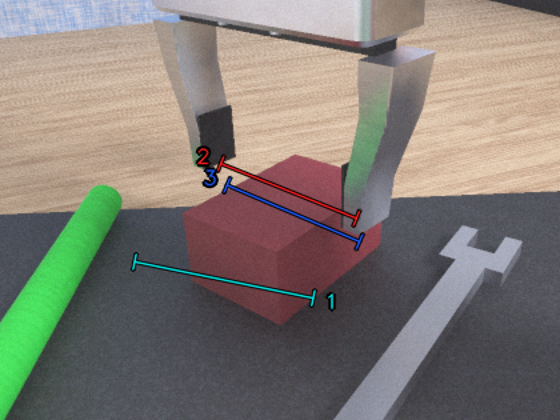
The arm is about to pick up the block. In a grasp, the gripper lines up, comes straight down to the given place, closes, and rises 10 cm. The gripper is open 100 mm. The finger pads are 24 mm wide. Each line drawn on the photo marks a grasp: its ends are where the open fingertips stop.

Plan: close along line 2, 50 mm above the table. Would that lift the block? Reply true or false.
false
